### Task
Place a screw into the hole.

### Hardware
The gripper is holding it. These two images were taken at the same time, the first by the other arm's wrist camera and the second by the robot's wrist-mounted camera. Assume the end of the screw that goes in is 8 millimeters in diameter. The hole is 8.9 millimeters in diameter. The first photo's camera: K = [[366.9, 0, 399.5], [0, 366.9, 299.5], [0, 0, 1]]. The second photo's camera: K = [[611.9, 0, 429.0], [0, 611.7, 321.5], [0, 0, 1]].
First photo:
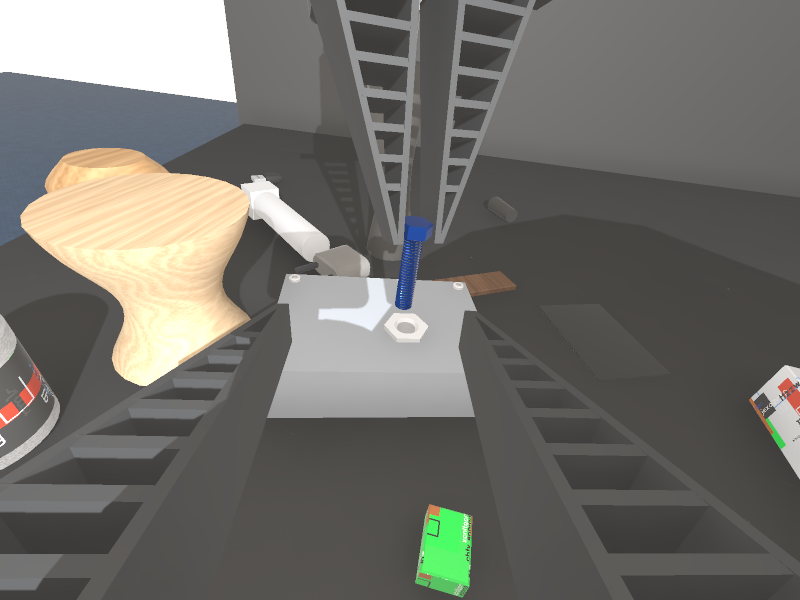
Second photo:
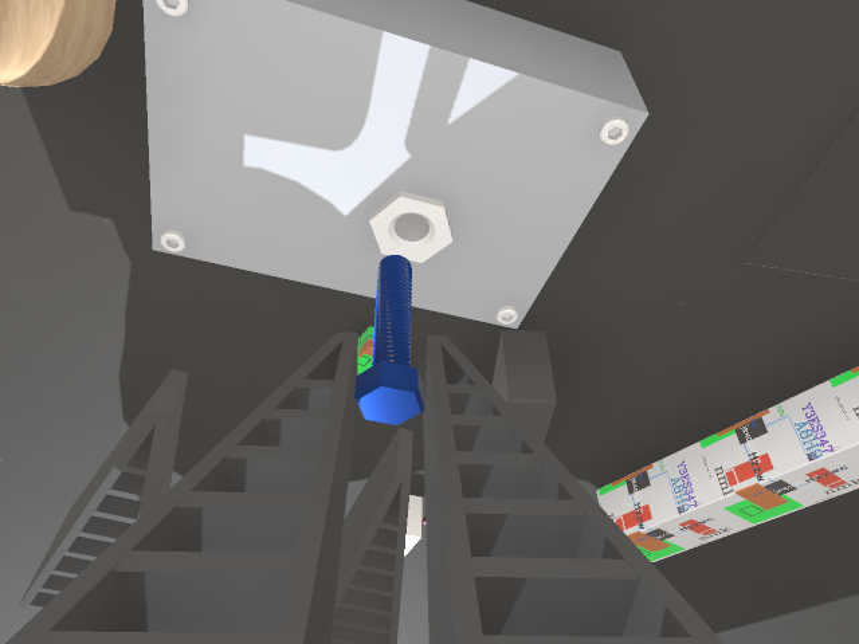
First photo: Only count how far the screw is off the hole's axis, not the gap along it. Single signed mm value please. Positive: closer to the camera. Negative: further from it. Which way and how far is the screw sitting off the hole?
1.8
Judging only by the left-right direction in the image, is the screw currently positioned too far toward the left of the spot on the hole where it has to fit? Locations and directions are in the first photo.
Yes
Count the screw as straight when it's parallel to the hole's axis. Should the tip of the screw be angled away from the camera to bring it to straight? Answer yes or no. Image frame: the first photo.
yes
